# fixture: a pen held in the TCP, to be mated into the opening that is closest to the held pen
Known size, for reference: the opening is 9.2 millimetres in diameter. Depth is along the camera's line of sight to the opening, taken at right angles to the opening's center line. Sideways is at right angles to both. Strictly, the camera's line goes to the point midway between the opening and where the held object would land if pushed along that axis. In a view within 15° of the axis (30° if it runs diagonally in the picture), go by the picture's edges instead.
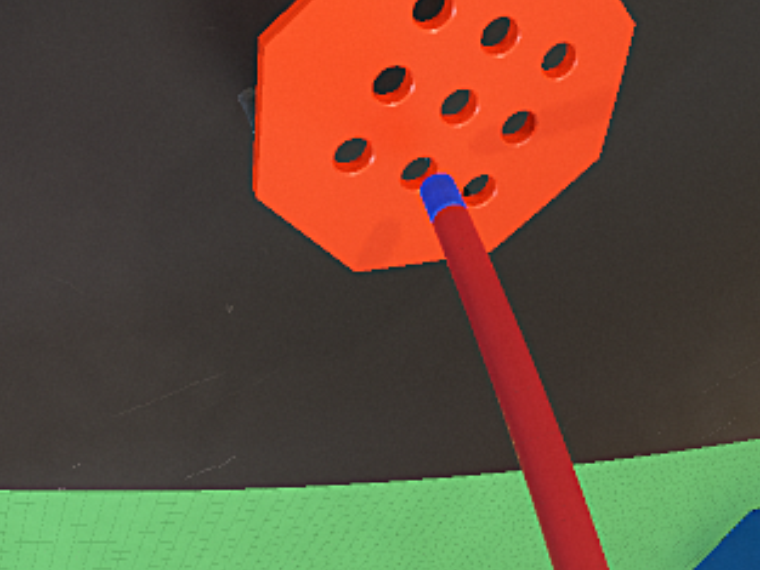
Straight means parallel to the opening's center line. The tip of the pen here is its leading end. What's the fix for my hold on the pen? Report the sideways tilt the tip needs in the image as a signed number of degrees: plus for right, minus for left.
-6°
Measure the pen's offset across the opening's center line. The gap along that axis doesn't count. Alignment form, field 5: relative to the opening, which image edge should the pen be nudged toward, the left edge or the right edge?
Left edge
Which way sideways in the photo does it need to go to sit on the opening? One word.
left
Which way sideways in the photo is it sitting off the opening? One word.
right
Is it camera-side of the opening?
Yes.
